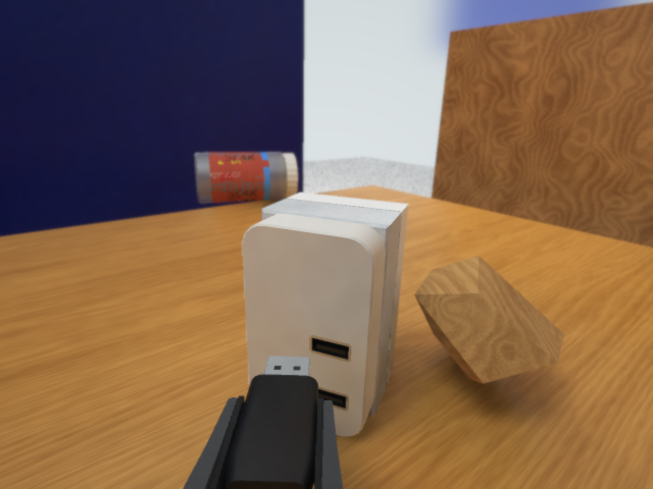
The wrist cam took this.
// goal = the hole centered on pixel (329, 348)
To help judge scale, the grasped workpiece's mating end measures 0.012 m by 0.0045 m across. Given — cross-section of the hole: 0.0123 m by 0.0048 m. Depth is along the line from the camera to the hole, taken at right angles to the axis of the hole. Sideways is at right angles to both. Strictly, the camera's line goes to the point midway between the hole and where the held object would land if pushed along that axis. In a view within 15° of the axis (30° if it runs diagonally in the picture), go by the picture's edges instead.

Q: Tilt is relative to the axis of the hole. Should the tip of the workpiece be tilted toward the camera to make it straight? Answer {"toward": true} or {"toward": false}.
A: {"toward": true}

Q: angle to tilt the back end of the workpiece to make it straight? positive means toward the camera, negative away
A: -12°

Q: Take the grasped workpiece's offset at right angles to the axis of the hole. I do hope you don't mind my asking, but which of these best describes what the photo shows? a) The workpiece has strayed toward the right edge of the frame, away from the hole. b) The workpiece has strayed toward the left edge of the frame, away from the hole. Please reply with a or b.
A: b

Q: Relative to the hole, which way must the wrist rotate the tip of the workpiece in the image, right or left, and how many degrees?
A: Right, 17 degrees

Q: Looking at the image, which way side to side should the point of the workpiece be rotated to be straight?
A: Right
